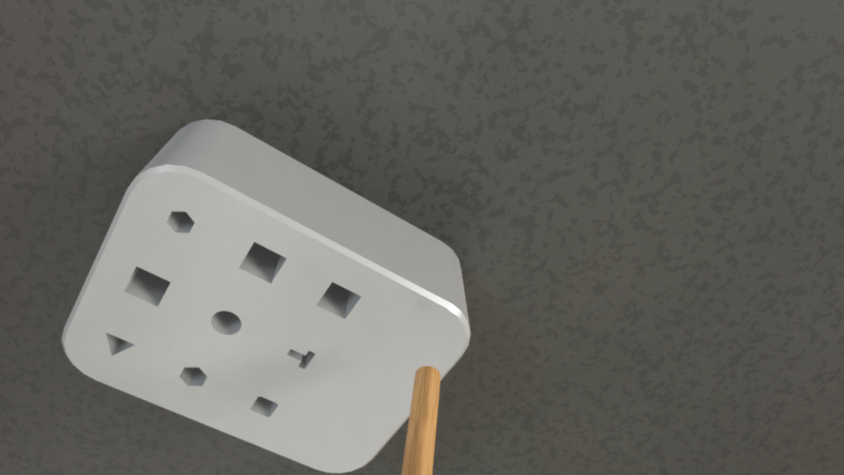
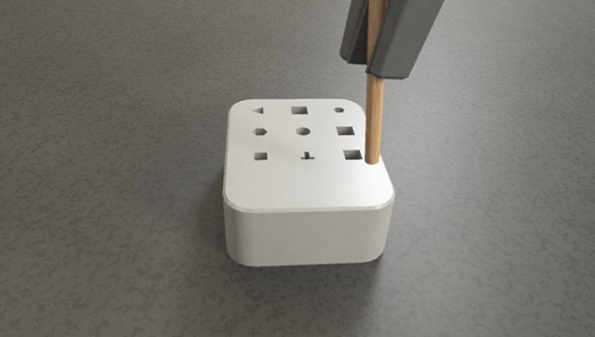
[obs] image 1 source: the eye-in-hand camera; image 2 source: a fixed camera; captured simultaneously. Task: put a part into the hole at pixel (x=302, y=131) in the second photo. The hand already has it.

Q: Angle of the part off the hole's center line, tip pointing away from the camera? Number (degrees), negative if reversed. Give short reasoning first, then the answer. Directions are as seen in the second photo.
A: Tip at (371, 161)
50 mm back along its center line: (377, 14)
If it were straight, that would be at (394, 18)
The difference has a component of 3.7 px further from the camera
At about 1.16 px/mm, that's 3.7 / 1.16 = 3.2 mm
Its tail end leans asin(3.2 / 50) = 4° that way, so its tip points nearer to the camera
Answer: -4
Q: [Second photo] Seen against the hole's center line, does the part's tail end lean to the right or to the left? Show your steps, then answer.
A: Tip at (371, 161)
50 mm back along its center line: (377, 14)
If it were straight, that would be at (394, 18)
The difference has a component of 16.6 px to the left
At about 3.52 px/mm, that's 16.6 / 3.52 = 4.7 mm
Its tail end leans asin(4.7 / 50) = 5° that way, so its tip points to the right
Answer: Left
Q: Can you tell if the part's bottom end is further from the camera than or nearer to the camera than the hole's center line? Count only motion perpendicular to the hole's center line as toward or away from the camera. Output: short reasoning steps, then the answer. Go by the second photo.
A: The second photo: tip at (371, 161), hole at (302, 131)
The first photo: tip at (428, 374), hole at (226, 323)
Let g be the gap along the axis, d the offset away from the second photo's camera, and s the offset to the right in the second photo
s ≈ 27.2 mm
In the second photo it looks -9.3 mm out along the axis: 0.85 g + 0.53 d - 0.04 s = -9.3
In the first photo it looks 41.5 mm across the axis (right is positive): -0.95 d + 0.32 s = 41.5
Solving: g = 11.9 mm, d = -34.5 mm
Answer: Nearer
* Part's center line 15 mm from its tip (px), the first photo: (421, 430)
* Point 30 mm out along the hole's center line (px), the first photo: (183, 426)
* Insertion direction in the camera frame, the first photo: [-0.02, -0.50, 0.87]
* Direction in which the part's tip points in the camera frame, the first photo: [0.09, -0.52, 0.85]
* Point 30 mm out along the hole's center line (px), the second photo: (306, 65)
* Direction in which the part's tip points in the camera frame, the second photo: [0.05, 0.84, 0.53]
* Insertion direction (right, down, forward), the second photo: [-0.04, 0.80, 0.59]
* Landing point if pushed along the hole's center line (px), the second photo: (367, 188)
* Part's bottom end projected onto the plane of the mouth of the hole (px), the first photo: (426, 337)
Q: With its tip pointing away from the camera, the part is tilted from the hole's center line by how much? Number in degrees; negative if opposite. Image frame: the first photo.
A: -3
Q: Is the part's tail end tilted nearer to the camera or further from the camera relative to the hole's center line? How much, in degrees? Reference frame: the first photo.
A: 3° further
